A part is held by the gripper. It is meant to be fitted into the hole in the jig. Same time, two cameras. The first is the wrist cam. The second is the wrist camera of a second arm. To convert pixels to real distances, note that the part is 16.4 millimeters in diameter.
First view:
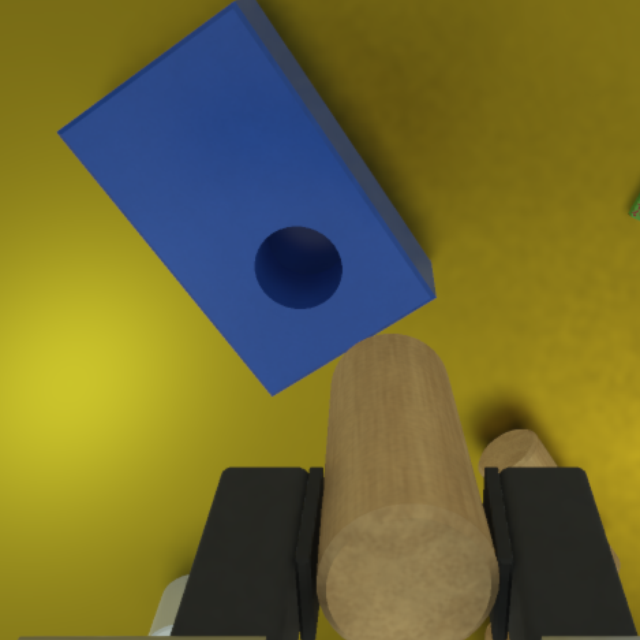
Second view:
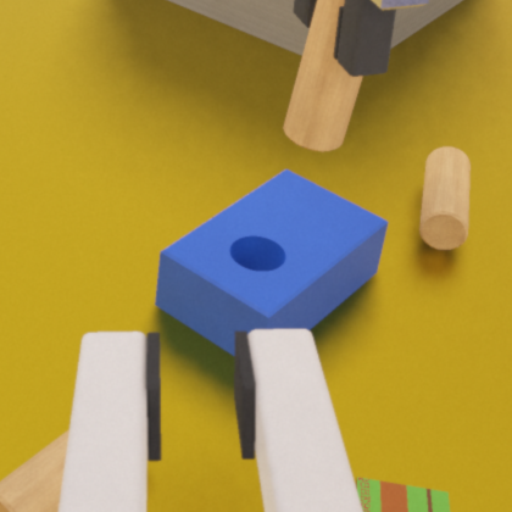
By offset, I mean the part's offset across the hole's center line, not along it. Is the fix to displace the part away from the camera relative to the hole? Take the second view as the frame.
Yes
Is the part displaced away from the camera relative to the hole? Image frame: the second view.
No
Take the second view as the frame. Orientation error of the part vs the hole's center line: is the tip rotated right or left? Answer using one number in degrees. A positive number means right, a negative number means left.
-5
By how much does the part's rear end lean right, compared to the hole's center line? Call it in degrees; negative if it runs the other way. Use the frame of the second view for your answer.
+5
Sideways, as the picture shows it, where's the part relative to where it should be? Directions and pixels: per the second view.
Too far right
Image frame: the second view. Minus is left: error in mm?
9.9 mm
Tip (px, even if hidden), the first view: [390, 386]
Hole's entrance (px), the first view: [298, 268]
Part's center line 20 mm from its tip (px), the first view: [396, 454]
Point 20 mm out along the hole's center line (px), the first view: [287, 307]
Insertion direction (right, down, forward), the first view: [-0.02, -0.42, 0.91]
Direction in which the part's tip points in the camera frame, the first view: [-0.05, -0.34, 0.94]
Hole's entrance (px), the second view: [257, 253]
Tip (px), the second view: [312, 136]
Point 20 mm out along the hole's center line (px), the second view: [266, 200]
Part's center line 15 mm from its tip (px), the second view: [326, 88]
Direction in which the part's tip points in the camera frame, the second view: [-0.17, 0.85, 0.50]
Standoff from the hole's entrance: 53.9 mm
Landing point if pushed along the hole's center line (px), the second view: [285, 290]
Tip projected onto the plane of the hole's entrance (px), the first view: [388, 258]
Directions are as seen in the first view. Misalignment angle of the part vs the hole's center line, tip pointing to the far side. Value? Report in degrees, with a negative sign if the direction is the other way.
+5
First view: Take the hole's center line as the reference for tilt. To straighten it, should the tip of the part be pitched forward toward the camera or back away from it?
The tip should be pitched forward toward the camera.
